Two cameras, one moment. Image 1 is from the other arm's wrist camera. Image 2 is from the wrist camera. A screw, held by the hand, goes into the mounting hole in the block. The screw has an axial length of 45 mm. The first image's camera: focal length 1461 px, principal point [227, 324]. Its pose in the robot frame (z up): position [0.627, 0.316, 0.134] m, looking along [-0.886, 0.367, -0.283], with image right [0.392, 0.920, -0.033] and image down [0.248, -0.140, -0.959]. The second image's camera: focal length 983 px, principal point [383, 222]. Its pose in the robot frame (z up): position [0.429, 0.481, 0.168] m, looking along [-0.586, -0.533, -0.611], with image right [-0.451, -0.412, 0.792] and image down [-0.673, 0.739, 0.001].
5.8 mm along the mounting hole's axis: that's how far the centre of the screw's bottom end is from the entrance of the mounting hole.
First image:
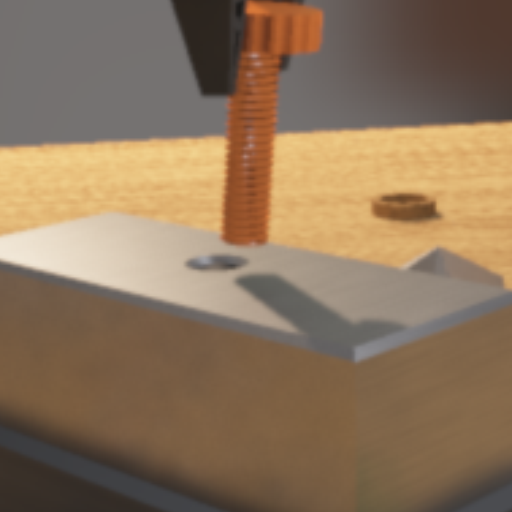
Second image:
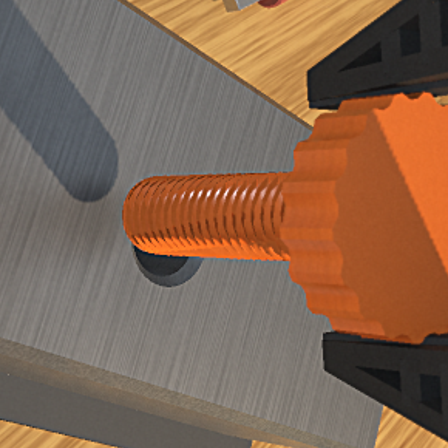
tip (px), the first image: [244, 240]
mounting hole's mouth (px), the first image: [216, 262]
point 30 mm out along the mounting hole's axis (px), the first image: [211, 113]
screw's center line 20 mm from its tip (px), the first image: [250, 139]
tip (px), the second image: [154, 215]
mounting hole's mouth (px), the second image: [170, 238]
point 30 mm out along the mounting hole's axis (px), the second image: [338, 241]
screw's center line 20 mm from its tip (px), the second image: [255, 216]
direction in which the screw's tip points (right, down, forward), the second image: [-0.73, -0.01, 0.68]
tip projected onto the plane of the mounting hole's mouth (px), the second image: [125, 215]
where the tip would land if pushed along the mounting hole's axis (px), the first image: [245, 269]
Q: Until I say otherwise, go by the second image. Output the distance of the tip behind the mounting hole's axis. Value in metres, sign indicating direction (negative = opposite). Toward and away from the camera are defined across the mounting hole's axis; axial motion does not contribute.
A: -0.0076
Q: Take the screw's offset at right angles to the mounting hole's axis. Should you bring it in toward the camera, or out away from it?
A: Out away from it
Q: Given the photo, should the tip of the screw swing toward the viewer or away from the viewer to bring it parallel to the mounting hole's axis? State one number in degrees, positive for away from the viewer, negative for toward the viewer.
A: -5
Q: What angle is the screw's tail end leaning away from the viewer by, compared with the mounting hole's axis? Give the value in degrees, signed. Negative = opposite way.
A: -5
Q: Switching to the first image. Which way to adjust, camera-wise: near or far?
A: Far.
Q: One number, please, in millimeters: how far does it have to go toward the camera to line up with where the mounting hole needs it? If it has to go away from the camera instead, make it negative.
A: -6.0 mm
